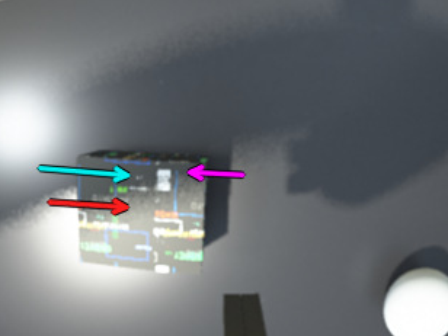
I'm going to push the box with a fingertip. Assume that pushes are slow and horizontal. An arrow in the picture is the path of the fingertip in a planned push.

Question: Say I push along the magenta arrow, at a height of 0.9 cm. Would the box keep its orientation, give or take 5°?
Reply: No
